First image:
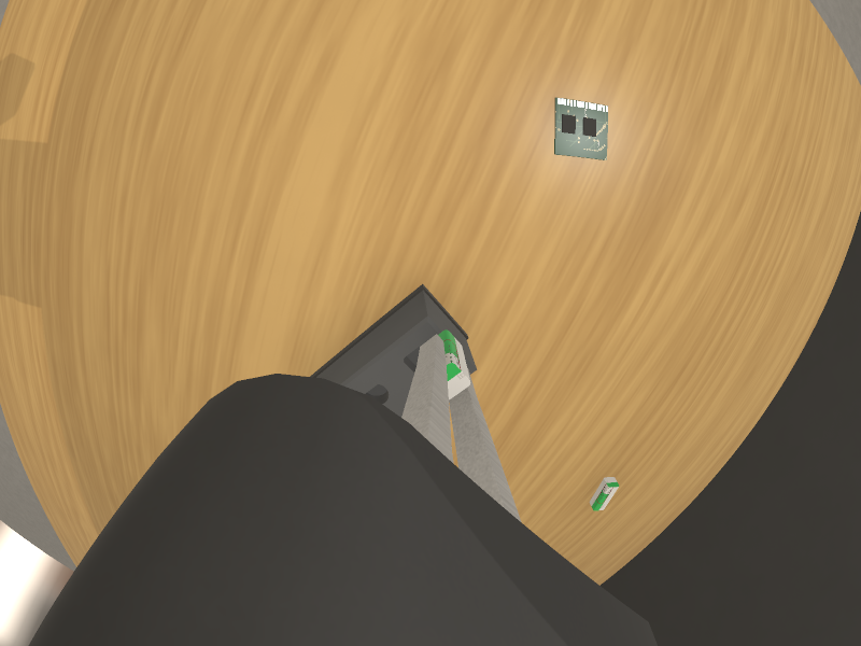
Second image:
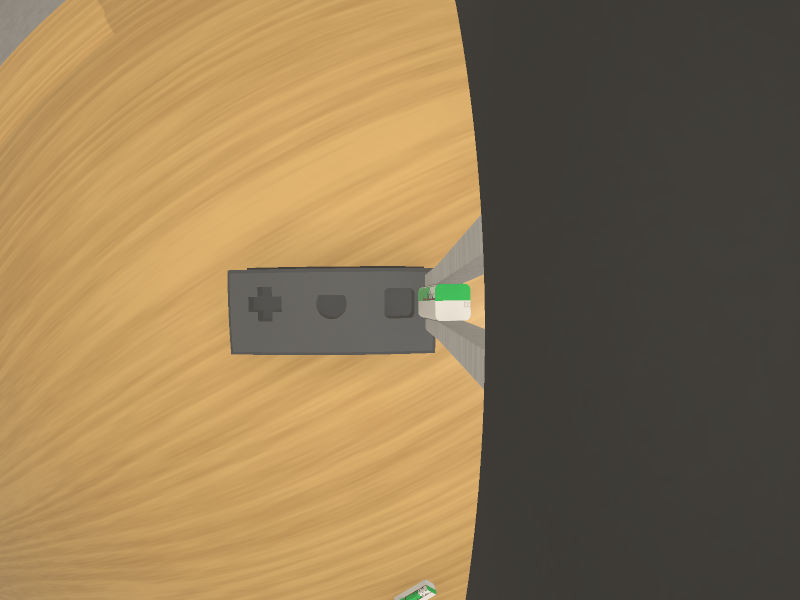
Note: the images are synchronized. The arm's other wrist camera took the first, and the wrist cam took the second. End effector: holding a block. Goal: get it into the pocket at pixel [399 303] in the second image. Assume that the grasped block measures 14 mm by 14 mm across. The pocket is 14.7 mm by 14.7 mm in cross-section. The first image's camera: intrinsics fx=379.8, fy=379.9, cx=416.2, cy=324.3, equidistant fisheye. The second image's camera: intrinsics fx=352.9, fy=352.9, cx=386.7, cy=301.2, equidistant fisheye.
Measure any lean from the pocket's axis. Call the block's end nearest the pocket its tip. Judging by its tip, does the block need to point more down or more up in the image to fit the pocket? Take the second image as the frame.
up
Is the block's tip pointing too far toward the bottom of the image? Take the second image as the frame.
Yes
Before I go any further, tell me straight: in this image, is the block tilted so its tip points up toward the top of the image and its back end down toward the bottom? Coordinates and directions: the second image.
No
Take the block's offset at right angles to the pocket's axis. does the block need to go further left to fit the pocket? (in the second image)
yes
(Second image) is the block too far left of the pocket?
no
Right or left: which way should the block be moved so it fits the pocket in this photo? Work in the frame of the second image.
left
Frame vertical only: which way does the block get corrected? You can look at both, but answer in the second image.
Toward the bottom
